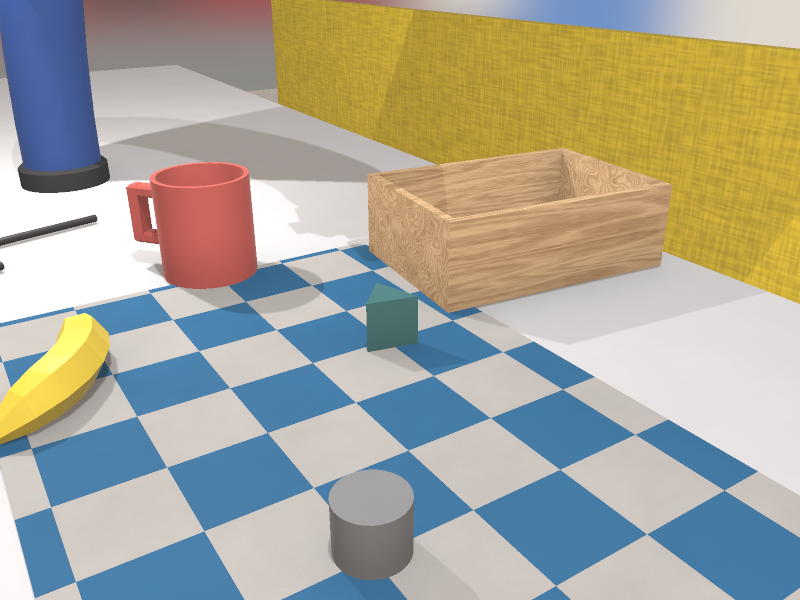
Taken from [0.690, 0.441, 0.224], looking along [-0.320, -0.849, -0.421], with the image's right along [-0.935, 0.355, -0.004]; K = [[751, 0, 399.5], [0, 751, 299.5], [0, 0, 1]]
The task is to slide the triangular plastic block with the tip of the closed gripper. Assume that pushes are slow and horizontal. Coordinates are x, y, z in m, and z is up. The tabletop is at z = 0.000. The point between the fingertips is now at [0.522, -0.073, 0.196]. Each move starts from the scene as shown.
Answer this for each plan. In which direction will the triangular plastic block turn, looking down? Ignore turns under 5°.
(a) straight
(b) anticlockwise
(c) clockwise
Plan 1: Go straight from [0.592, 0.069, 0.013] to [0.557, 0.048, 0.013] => a
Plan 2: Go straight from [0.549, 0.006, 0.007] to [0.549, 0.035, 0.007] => a
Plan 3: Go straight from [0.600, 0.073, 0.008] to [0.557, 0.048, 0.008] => a
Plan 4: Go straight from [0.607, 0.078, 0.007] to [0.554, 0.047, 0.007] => a
